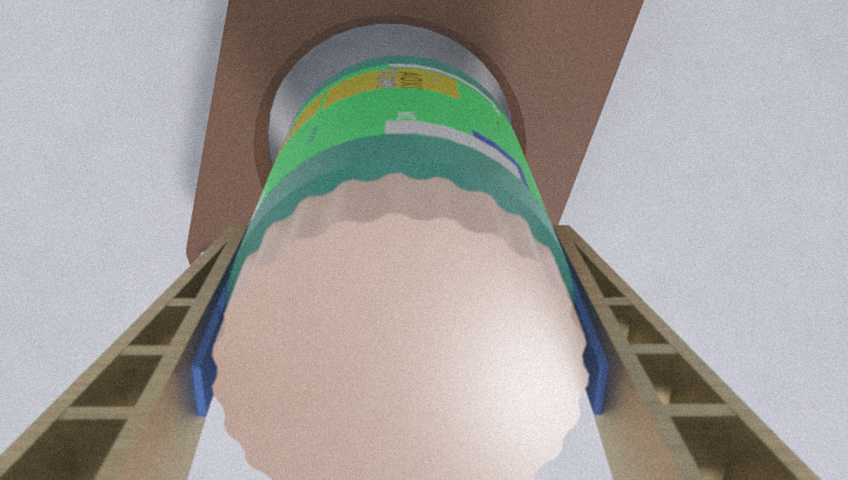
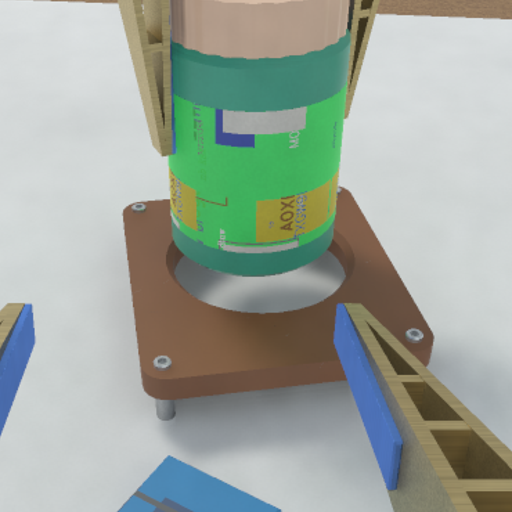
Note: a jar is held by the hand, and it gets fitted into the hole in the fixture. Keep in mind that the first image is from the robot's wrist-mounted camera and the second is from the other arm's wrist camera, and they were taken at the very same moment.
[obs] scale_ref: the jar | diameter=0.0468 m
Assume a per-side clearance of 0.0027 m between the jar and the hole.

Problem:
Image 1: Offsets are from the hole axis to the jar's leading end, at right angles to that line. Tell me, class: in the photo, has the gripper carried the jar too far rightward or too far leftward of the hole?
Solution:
It has carried it too far rightward.
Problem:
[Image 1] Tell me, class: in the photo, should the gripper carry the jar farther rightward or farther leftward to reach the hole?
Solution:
It should carry it farther leftward.
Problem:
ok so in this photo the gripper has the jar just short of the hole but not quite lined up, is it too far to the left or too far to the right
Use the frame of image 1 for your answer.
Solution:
too far to the right
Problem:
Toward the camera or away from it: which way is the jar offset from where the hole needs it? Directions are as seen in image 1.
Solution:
Away
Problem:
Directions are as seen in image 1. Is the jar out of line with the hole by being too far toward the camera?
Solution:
No
